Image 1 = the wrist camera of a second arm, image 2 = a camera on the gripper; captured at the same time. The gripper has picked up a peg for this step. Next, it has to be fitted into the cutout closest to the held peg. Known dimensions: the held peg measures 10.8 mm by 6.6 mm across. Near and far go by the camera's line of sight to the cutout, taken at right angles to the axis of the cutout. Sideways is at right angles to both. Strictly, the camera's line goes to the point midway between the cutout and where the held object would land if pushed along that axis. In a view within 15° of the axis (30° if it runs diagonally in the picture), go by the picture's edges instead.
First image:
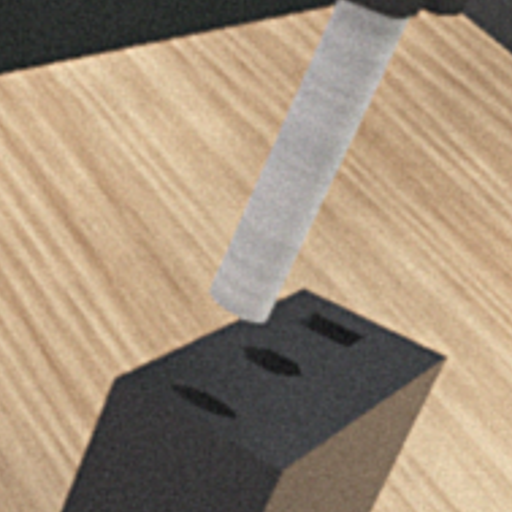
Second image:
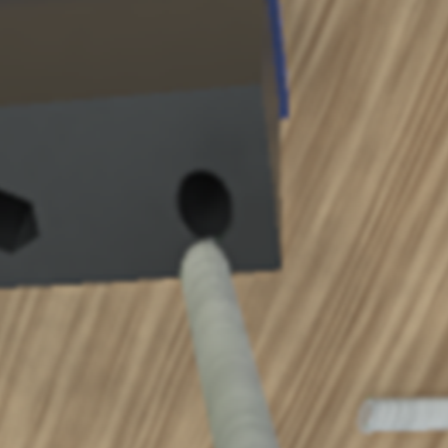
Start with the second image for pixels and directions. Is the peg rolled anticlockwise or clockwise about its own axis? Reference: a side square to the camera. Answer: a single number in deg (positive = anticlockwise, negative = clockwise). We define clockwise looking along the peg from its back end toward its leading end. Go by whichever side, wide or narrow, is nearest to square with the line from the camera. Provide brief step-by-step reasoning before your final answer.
Across its leading end, its midline runs from [181, 279] to [229, 275]
Square to the camera, that would run from [181, 282] to [228, 271]
So it's rolled about 9° clockwise
=> -9
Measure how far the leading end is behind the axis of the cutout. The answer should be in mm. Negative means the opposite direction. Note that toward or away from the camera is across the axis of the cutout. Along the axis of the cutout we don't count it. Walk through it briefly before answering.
The second image: leading end at [205, 277], cutout at [204, 207]
The first image: leading end at [236, 305], cutout at [204, 398]
Let g be the gap along the axis, d the offset away from the second image's camera, and s the offset to the right in the second image
s ≈ 1.1 mm
In the second image it looks 9.6 mm out along the axis: 0.5 g + 0.86 d - 0.01 s = 9.6
In the first image it looks 16.5 mm out along the axis: 0.93 g + 0.17 d - 0.33 s = 16.5
Solving: g = 18.0 mm, d = 0.7 mm
=> 0.7
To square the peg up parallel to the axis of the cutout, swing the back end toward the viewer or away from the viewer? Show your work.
If it were straight, the peg would be seen about 34° from end-on
It's seen about 29° from end-on
Its back end leans 34 - 29 = 5° toward the viewer, so its leading end points away from the viewer
=> away
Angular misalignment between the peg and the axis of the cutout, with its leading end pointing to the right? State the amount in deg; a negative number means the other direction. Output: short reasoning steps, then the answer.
Leading end at [205, 277]
30 mm back along its center line: [234, 399]
If it were straight, that would be at [192, 419]
The difference has a component of 39.1 px to the right
At about 8.78 px/mm, that's 39.1 / 8.78 = 4.5 mm
Its back end leans asin(4.5 / 30) = 9° that way, so its leading end points to the left
=> -9
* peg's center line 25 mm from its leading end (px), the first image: [294, 180]
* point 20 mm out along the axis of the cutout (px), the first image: [248, 296]
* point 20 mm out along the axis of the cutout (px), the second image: [197, 280]
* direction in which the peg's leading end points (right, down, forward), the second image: [-0.16, -0.24, 0.96]
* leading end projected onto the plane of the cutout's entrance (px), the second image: [211, 211]
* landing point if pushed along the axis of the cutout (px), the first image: [197, 397]
